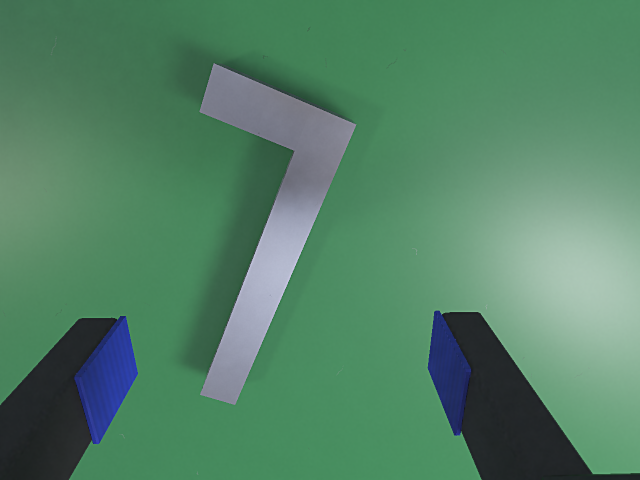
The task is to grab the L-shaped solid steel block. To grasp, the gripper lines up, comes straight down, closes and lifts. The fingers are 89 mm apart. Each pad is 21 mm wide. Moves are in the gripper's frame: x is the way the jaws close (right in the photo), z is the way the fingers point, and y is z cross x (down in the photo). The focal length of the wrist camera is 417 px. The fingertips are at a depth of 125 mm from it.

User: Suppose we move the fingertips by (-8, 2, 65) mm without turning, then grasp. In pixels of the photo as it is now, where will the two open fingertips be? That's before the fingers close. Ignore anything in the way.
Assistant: (172, 258) and (372, 255)

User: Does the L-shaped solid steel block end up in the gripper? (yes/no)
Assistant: yes
